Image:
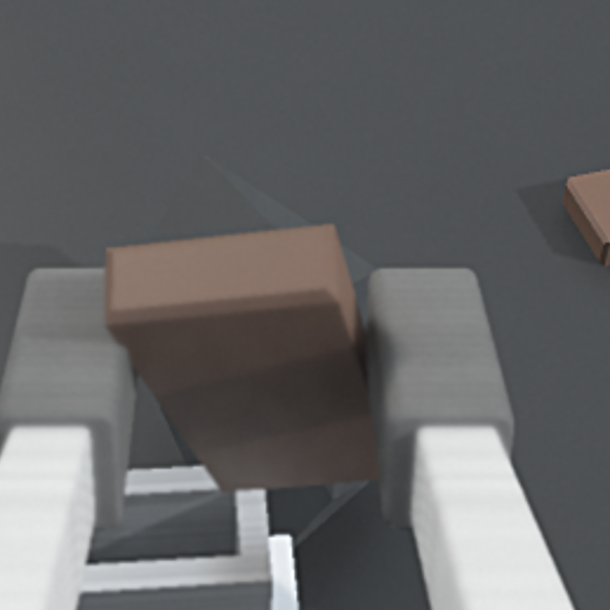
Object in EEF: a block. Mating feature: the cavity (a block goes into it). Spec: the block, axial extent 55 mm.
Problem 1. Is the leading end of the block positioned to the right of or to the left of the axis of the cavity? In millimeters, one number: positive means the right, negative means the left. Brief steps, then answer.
Tip at (307, 457), cavity at (144, 526)
Gap along the axis ≈ 11.5 mm
Pushed straight in, it lands at (304, 512)
Its miss has a component of 160.5 px to the right
Scale that way ≈ 8.01 px/mm
Offset = 160.5 / 8.01 = 20.0 mm
=> 20.0
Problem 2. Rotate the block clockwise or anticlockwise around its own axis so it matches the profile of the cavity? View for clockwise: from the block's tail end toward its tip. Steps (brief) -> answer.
Across its tip, its midline runs from (230, 464) to (386, 450)
Matched to the cavity, that would run from (230, 469) to (385, 445)
So it's rolled about 4° clockwise
=> Anticlockwise
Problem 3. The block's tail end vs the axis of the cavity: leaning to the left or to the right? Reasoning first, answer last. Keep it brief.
Tip at (307, 457)
50 mm back along its center line: (227, 292)
If it were straight, that would be at (323, 148)
The difference has a component of 101.4 px to the left
At about 10.69 px/mm, that's 101.4 / 10.69 = 9.5 mm
Its tail end leans asin(9.5 / 50) = 11° that way, so its tip points to the right
=> Left
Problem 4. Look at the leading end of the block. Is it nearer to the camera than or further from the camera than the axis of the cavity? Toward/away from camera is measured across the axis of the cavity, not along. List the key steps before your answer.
Tip at (307, 457), cavity at (144, 526)
Gap along the axis ≈ 11.5 mm
Pushed straight in, it lands at (304, 512)
Its miss has a component of 12.0 px further from the camera
Scale that way ≈ 6.79 px/mm
Offset = 12.0 / 6.79 = 1.8 mm
=> Further
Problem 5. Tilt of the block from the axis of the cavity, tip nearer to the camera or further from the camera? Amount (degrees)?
Further, 18 degrees
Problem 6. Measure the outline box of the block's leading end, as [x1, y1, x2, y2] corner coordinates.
[229, 428, 388, 486]
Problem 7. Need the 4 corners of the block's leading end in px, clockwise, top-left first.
(229, 442), (384, 428), (388, 473), (230, 486)
